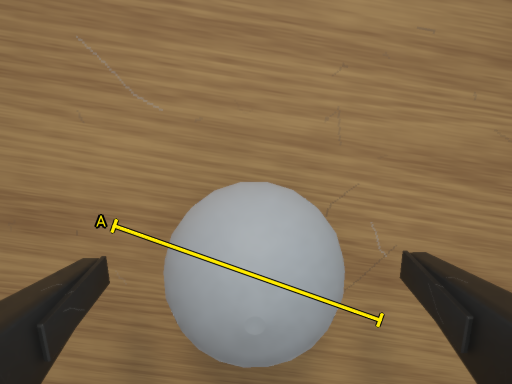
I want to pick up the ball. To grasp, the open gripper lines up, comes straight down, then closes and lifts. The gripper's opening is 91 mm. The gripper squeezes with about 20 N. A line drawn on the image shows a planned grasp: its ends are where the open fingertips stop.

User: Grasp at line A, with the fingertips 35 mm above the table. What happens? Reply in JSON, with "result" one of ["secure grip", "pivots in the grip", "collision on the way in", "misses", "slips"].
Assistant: {"result": "secure grip"}
